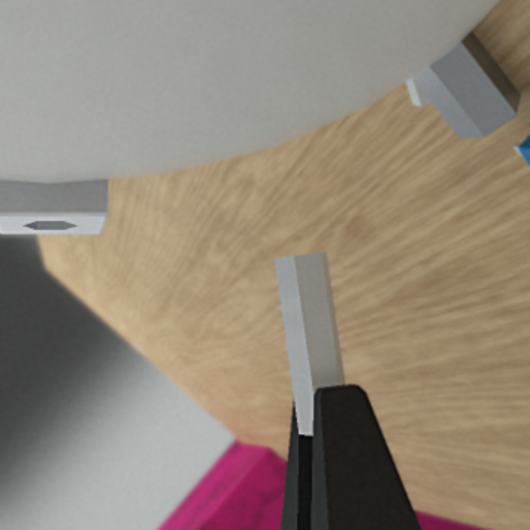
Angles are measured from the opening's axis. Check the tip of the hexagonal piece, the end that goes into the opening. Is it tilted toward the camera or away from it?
Toward the camera

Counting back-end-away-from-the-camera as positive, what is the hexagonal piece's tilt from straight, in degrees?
6.8 degrees

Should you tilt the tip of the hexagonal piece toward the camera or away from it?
away

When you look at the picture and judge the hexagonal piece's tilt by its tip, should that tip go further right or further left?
The tip should go further right.

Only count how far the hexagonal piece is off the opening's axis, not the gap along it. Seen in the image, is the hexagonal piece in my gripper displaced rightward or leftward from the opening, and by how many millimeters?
Rightward, 34.7 mm
